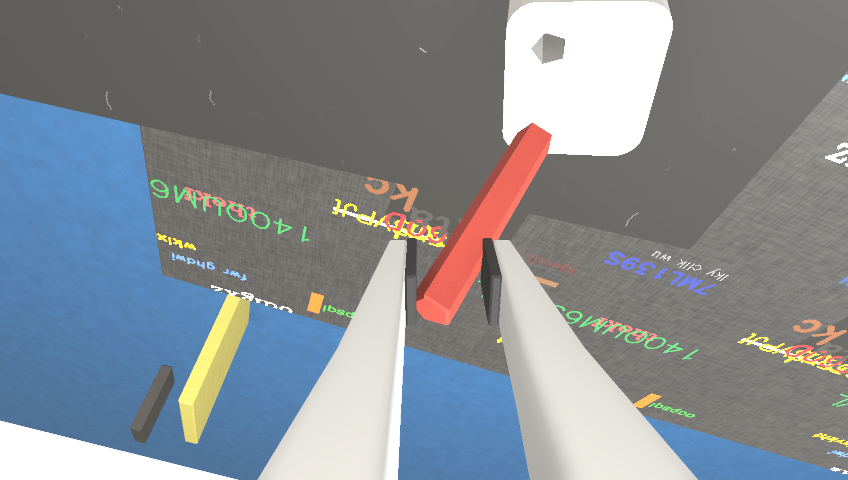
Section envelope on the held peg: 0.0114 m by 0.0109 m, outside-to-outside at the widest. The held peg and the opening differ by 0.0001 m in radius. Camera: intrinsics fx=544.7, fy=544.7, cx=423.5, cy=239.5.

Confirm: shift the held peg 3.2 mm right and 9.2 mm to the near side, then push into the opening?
No. Swing the held peg's tail end 19 degrees right, pivoting on its tip. Twist it 5 degrees counterclockwise, as seen from its tail end. Then make that move, and slide it straight in.
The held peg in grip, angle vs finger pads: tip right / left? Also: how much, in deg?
28 degrees right
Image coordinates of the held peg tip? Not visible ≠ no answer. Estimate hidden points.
(536, 137)
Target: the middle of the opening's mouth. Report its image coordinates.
(549, 48)
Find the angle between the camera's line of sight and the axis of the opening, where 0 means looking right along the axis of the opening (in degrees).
31
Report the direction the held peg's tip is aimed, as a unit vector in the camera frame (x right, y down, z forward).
[0.47, -0.70, 0.53]
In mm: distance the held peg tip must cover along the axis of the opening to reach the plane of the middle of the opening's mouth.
35.7 mm
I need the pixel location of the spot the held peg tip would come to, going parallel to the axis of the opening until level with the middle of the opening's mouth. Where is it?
(538, 72)
